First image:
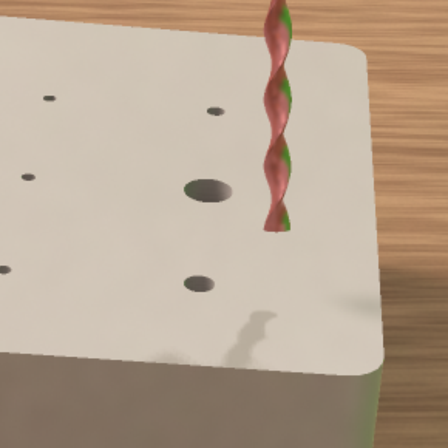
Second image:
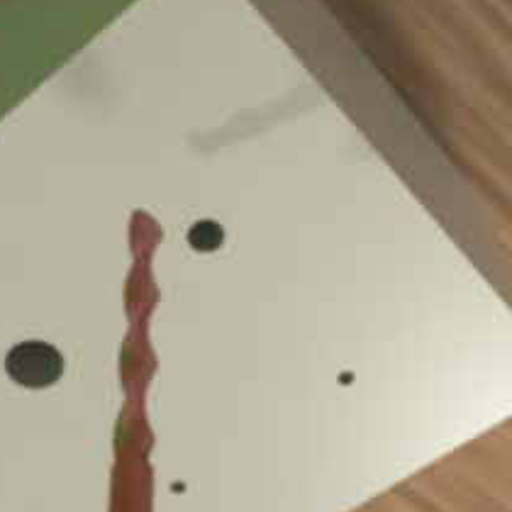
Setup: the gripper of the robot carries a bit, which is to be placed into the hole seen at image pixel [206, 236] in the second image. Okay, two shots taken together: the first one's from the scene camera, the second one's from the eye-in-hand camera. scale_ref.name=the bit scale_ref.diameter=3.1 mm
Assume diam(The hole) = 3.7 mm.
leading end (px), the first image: (277, 229)
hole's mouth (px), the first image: (199, 283)
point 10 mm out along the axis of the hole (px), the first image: (203, 208)
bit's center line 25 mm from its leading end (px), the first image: (277, 15)
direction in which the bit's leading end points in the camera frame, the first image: [-0.02, 0.89, 0.45]
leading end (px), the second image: (146, 220)
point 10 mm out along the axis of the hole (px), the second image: (212, 294)
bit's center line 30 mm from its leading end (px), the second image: (131, 489)
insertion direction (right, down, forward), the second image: [0.00, -0.61, 0.79]
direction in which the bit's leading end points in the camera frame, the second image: [0.05, -0.72, 0.70]
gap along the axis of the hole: 7.9 mm
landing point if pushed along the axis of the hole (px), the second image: (145, 176)
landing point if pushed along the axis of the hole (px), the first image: (272, 288)
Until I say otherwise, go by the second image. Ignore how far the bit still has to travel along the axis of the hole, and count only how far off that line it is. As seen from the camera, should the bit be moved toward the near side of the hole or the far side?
far
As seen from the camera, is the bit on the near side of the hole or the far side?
near
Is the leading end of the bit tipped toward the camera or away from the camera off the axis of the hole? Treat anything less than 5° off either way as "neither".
toward
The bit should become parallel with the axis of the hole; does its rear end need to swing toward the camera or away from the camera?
toward
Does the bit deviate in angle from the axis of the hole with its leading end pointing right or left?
right
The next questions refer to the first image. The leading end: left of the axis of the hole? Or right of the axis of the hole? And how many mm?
right, 8.5 mm
